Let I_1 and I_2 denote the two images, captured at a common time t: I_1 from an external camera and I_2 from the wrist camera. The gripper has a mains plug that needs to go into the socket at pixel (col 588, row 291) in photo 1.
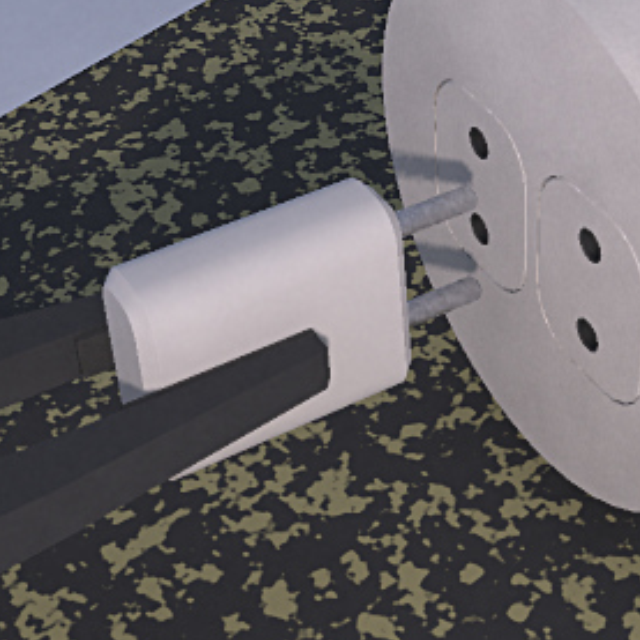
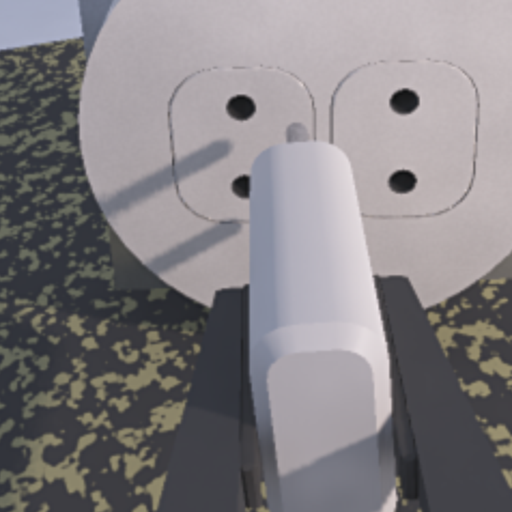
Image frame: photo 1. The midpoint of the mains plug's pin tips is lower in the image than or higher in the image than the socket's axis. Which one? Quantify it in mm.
higher, 14.7 mm
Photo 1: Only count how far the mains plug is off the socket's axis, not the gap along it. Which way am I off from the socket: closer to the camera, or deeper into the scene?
Deeper into the scene.
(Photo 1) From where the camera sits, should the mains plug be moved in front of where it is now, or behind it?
in front
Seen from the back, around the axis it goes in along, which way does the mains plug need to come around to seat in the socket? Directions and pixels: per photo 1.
Clockwise
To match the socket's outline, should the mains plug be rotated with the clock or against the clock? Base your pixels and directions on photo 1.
with
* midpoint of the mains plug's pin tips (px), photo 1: (474, 242)
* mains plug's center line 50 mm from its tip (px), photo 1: (209, 348)
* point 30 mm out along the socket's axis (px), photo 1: (431, 358)
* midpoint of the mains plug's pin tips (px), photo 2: (300, 172)
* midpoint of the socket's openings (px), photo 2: (403, 142)
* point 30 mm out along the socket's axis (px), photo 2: (432, 233)
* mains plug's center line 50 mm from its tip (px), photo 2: (318, 367)
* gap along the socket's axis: 8.3 mm
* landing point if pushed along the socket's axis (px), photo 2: (298, 150)
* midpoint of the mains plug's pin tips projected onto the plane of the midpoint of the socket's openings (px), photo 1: (514, 225)
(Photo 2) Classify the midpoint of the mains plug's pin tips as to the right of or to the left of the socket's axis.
left
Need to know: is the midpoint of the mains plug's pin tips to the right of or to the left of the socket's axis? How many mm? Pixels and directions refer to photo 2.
left, 21.5 mm
